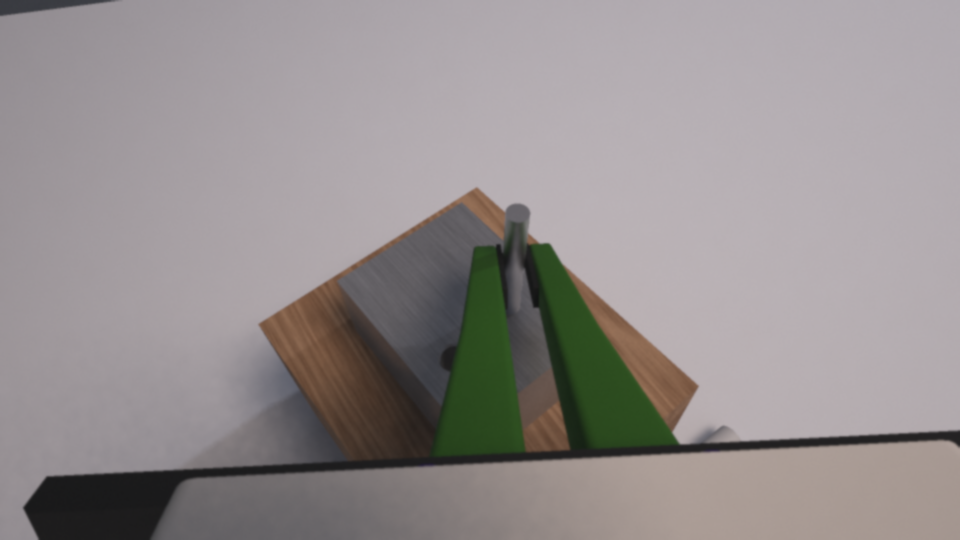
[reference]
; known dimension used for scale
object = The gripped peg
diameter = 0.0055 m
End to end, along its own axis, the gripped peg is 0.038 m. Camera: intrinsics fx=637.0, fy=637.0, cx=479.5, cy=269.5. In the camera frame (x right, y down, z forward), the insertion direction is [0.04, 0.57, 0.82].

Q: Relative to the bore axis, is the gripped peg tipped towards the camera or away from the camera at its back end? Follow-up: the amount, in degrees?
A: Away, 0.2°

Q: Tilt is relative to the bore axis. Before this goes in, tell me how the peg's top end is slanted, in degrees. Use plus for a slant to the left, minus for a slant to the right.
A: -2.6°

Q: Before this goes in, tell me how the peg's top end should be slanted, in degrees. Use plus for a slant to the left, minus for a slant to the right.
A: +2.6°

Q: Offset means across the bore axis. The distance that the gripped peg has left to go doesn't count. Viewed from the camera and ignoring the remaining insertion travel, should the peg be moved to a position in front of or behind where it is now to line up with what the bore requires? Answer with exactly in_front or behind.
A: in_front

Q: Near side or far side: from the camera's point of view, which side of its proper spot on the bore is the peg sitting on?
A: Far side

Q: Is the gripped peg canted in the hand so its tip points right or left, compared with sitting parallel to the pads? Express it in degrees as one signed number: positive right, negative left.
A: -1.1
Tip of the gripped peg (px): (509, 306)
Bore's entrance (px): (454, 357)
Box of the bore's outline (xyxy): [440, 345, 468, 370]
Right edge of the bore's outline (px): (468, 356)
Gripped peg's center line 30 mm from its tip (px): (515, 236)
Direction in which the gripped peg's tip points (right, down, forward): [-0.01, 0.58, 0.82]
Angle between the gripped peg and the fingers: 62.7°
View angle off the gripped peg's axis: 32.3°
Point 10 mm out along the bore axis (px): (451, 338)

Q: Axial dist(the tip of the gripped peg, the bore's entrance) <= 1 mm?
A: Yes
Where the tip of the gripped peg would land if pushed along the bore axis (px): (509, 306)
